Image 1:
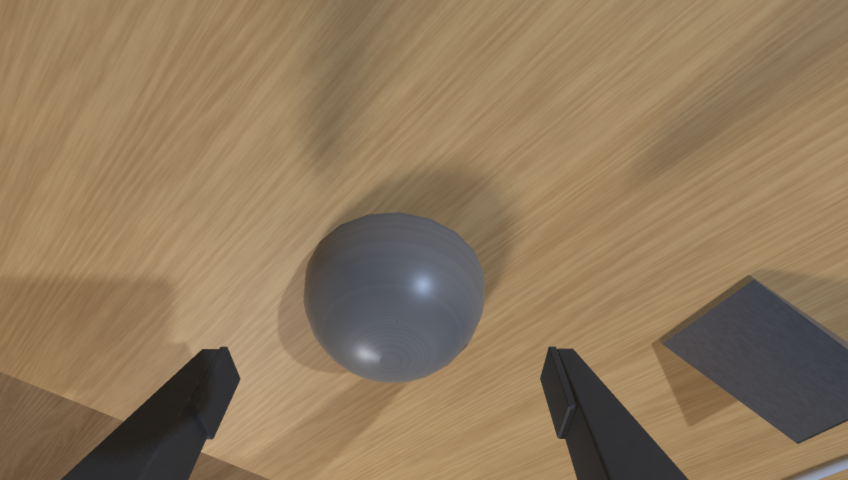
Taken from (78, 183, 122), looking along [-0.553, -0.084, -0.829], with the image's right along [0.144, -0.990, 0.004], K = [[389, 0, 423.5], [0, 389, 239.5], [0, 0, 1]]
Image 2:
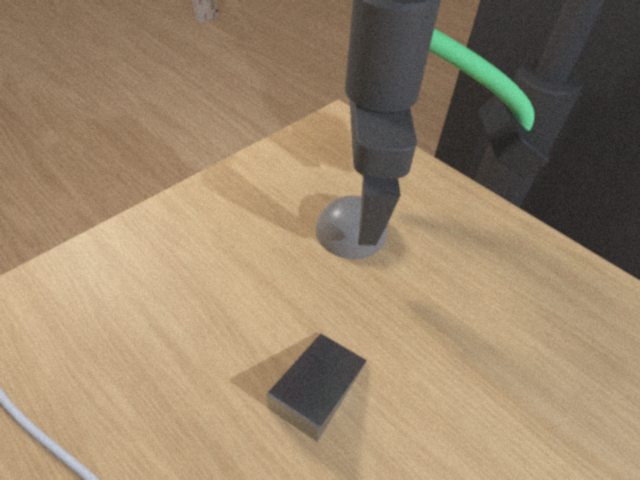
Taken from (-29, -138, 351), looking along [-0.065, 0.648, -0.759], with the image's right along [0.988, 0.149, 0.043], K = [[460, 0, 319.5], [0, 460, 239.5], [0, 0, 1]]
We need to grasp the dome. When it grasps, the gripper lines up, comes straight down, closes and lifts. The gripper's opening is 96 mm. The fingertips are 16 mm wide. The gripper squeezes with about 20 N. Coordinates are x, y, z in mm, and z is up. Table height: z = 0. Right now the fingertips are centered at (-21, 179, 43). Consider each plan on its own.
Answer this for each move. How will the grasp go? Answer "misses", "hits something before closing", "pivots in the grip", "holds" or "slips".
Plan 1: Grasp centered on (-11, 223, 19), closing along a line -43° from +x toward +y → misses
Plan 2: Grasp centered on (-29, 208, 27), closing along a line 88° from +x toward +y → hits something before closing
